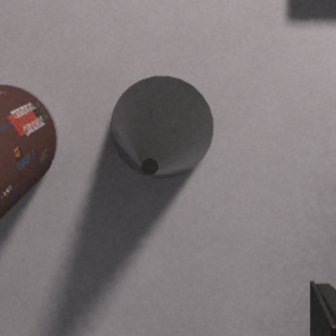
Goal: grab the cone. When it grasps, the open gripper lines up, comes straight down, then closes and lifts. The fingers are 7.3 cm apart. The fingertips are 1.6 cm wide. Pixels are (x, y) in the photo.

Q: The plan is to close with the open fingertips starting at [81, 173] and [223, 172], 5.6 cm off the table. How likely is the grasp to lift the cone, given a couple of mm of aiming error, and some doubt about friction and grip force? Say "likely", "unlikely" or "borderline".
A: borderline
